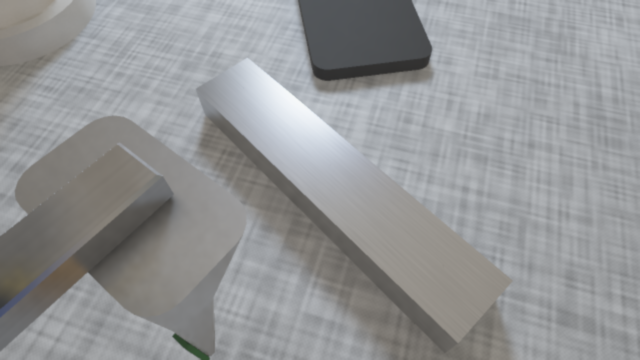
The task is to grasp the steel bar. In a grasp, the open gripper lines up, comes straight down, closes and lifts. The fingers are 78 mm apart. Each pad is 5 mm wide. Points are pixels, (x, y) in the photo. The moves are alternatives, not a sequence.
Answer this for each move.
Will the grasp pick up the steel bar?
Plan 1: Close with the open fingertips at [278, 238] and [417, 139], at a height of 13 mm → Yes.
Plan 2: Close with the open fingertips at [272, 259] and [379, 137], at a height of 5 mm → Yes.
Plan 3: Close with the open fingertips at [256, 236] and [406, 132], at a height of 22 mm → No.
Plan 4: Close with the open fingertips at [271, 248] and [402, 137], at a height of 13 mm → Yes.
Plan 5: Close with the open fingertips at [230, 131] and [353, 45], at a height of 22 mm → No.
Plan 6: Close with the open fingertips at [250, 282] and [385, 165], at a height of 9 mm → Yes.
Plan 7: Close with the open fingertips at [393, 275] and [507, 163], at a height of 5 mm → No.
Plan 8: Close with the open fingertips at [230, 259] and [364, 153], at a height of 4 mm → Yes.
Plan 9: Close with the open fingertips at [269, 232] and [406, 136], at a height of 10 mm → Yes.
